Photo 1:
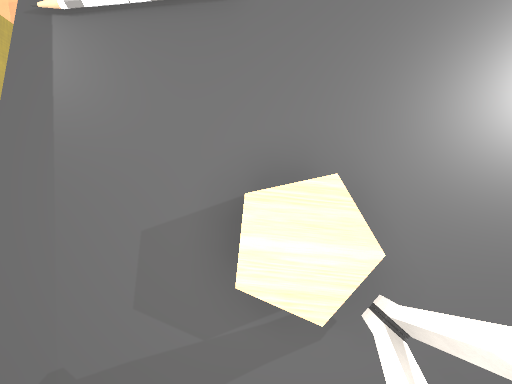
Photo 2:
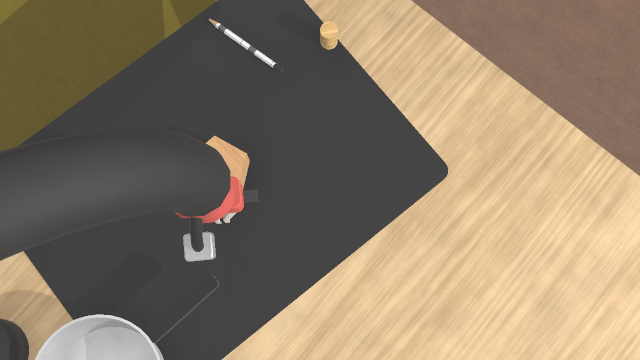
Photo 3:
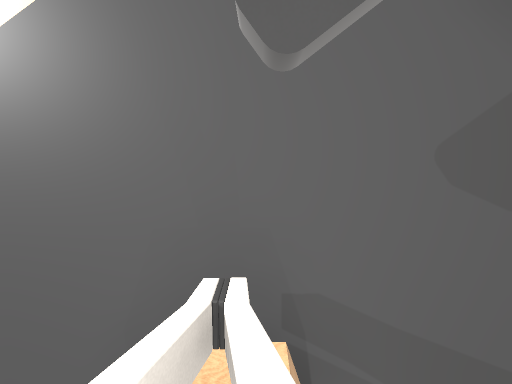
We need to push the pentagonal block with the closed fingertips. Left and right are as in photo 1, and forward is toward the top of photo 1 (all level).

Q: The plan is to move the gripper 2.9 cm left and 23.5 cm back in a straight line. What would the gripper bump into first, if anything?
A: The pan
